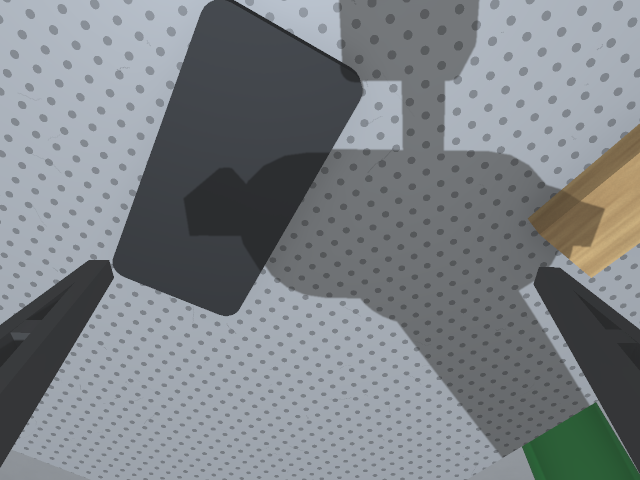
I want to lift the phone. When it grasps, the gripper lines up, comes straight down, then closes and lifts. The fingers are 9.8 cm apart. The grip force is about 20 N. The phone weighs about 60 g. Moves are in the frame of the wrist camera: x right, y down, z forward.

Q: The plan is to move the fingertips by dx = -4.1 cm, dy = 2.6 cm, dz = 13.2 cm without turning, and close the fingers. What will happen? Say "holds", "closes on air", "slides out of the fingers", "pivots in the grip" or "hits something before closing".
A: slides out of the fingers
